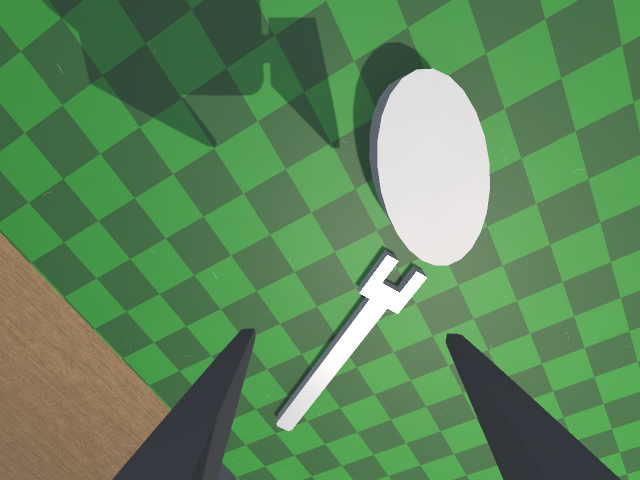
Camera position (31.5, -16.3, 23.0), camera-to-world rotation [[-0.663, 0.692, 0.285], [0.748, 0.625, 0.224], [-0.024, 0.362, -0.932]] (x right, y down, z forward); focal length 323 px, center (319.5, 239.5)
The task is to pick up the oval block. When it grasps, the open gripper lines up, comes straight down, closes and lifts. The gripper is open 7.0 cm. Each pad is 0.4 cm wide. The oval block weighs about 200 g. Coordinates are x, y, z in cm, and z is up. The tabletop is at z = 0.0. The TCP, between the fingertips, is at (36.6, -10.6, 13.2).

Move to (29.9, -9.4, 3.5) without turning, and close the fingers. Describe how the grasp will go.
It's held firmly, and lifts cleanly.

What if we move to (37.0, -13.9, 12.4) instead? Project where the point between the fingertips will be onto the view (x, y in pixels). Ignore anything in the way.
(274, 279)

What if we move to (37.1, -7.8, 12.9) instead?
(391, 378)
